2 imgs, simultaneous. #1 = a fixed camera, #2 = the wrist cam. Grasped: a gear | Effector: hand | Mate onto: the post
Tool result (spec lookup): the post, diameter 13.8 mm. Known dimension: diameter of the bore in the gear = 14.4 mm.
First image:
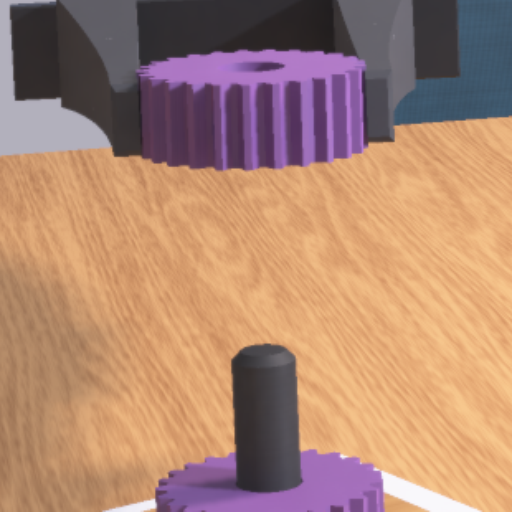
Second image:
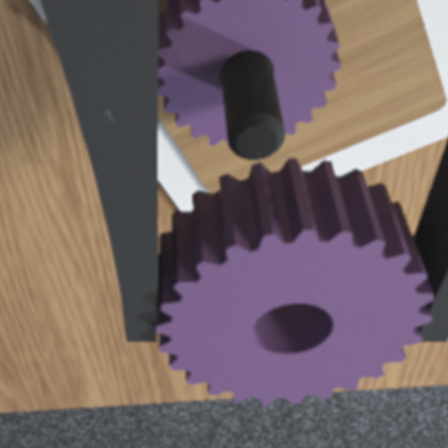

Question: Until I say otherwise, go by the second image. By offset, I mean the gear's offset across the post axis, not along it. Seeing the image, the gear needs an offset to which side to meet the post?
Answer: The left

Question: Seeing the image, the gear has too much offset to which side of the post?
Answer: The right

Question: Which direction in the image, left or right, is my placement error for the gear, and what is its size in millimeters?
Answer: Right, 1 mm

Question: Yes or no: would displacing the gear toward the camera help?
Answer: No

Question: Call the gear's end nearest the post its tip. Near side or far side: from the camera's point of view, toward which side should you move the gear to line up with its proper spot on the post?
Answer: Far side

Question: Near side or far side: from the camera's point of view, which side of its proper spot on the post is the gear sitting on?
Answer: Near side
